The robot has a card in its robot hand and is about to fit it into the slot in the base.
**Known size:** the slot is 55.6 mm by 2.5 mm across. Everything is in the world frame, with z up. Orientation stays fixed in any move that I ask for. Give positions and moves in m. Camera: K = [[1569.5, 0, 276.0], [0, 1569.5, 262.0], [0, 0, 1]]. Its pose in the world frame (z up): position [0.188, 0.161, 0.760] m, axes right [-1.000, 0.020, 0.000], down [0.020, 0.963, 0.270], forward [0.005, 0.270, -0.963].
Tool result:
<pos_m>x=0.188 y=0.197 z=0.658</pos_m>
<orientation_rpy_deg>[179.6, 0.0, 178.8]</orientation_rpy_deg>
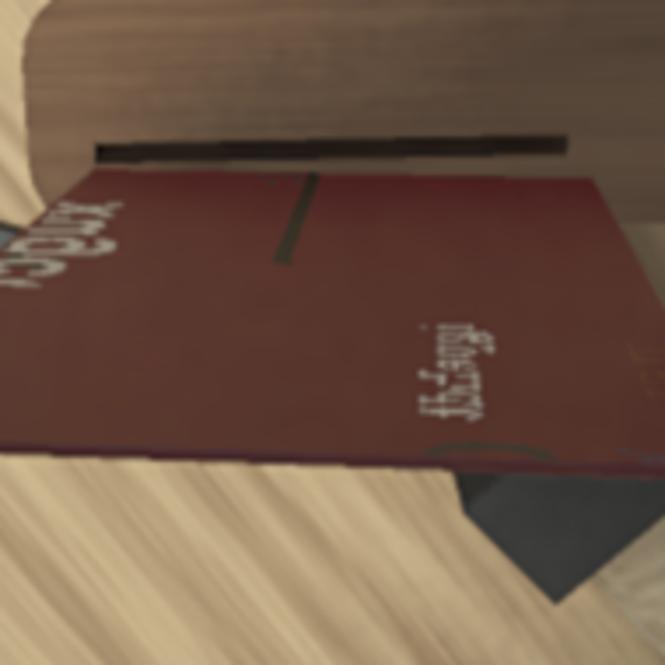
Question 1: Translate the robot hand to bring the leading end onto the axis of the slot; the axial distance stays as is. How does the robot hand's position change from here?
x=0.000 y=0.000 z=0.000

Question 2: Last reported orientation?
[179.6, 0.0, 178.8]

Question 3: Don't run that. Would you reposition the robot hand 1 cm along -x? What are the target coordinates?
x=0.178 y=0.197 z=0.658
